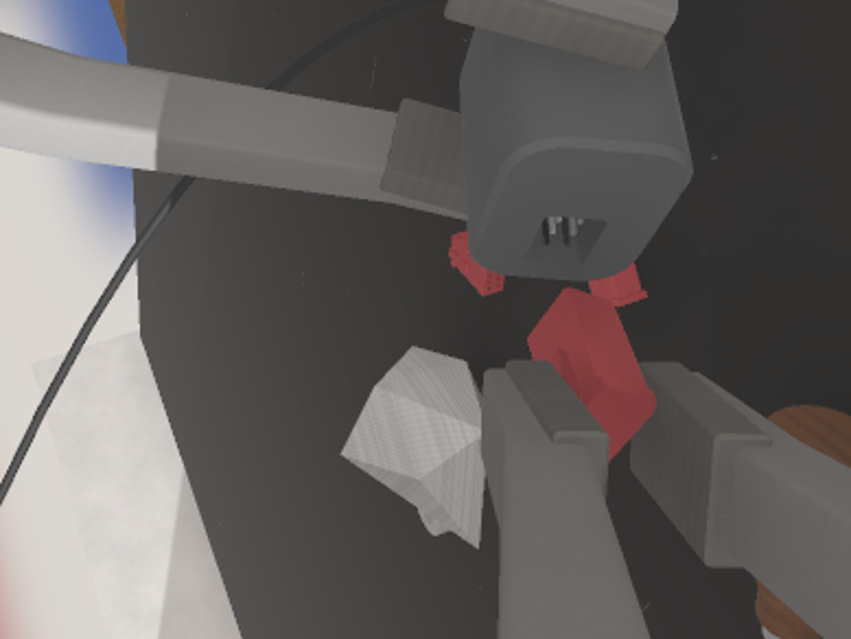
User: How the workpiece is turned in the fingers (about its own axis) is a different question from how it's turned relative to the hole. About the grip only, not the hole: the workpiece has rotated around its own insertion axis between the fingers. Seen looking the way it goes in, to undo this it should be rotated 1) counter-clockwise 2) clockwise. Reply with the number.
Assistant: 1
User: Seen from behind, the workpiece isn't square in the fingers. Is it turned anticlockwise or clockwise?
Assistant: clockwise
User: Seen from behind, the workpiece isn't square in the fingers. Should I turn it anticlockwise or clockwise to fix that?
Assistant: anticlockwise
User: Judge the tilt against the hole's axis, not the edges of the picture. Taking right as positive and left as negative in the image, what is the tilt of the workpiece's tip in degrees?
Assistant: -9°
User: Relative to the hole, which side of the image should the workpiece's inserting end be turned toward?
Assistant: Right
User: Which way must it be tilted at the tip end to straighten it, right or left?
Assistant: right
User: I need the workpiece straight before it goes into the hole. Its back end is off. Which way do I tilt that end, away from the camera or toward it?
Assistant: Away from the camera.
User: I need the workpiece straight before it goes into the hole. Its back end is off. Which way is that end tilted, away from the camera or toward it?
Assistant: Toward the camera.
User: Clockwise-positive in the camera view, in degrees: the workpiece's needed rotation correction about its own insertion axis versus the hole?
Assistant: -18°
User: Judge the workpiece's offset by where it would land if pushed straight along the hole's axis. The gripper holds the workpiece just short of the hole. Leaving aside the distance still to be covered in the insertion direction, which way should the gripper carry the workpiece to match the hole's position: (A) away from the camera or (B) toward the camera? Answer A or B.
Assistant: B
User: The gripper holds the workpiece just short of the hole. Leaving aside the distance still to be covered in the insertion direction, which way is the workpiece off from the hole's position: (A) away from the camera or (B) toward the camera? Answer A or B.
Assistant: A
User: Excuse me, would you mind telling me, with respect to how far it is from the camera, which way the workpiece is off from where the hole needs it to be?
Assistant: Too far from the camera
